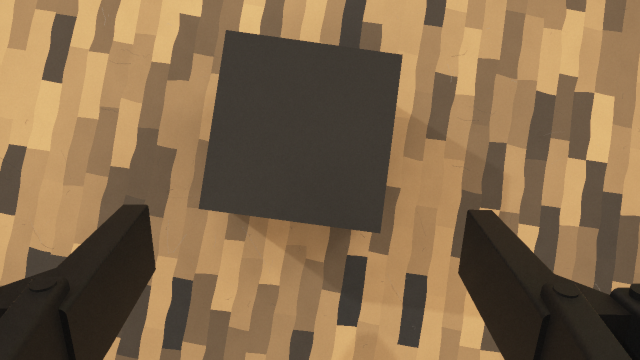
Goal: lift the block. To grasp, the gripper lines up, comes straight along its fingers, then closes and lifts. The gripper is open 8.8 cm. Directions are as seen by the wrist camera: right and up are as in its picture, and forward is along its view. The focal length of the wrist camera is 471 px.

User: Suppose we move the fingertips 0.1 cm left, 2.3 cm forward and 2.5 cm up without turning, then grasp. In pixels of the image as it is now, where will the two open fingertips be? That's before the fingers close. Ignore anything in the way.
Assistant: (172, 153) and (438, 158)

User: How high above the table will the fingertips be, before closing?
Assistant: 4.6 cm

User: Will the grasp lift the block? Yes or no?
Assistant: Yes
